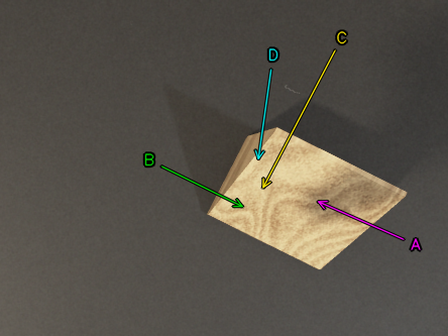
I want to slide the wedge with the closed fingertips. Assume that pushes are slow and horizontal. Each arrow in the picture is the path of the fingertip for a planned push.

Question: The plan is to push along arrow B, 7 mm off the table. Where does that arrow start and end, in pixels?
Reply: From (161, 166) to (242, 206)

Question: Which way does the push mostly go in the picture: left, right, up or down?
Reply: right

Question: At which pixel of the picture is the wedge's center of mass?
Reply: (300, 191)

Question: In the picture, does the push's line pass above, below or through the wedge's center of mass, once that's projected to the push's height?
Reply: Below it

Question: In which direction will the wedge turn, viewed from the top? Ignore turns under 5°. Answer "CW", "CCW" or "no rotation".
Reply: CCW
